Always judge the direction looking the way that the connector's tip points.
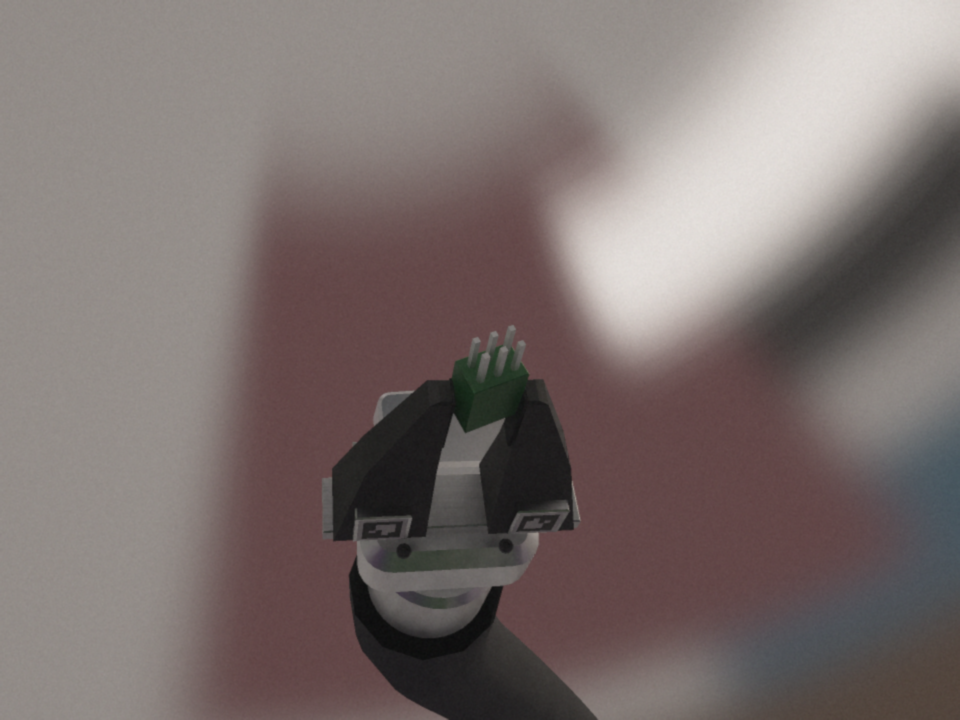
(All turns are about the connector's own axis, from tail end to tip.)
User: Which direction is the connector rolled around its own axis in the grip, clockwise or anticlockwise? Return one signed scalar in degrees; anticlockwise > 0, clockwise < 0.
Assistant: -20.7

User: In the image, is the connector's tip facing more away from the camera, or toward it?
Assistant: Toward
